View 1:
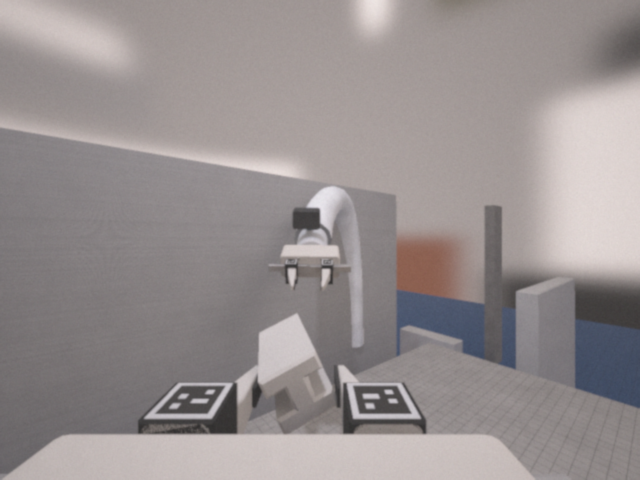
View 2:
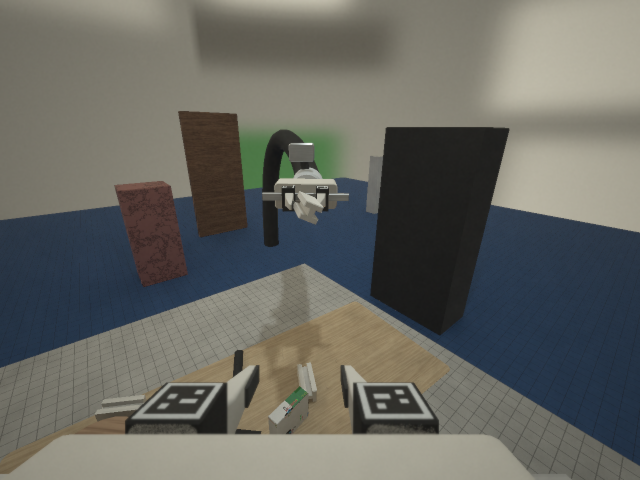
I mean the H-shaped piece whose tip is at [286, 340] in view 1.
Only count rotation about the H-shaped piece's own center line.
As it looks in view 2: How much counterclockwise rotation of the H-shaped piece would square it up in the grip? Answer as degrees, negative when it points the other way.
25
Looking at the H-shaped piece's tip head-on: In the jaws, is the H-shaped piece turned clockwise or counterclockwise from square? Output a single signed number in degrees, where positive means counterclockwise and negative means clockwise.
-25
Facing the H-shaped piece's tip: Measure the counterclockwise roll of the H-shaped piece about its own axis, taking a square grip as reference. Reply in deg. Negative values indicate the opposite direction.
-25
